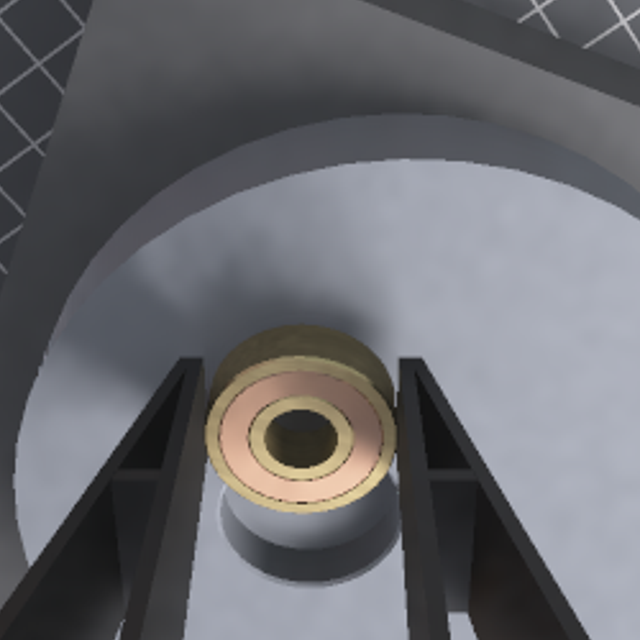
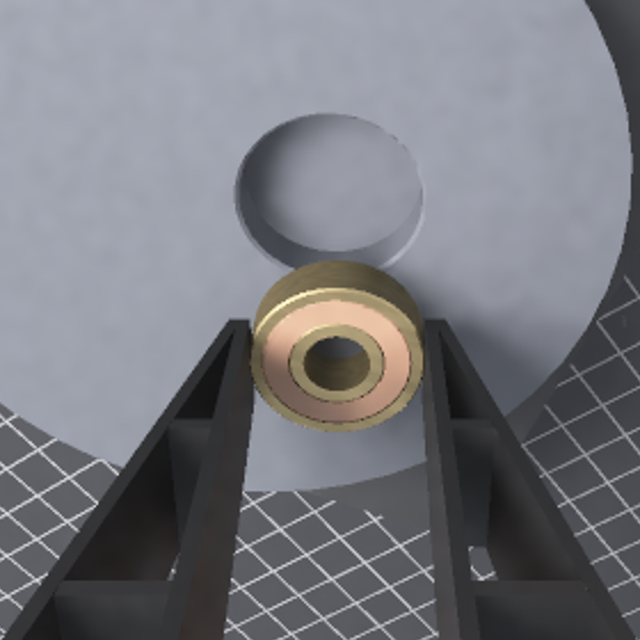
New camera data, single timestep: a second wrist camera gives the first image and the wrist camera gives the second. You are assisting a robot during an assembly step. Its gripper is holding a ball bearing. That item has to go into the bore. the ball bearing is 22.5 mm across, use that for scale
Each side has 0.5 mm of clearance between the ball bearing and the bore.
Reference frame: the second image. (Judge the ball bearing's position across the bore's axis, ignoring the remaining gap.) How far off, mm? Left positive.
-2.8 mm

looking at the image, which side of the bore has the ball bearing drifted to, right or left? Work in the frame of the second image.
right

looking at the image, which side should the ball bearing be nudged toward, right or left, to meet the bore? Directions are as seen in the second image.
left

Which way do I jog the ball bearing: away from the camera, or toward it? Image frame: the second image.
toward
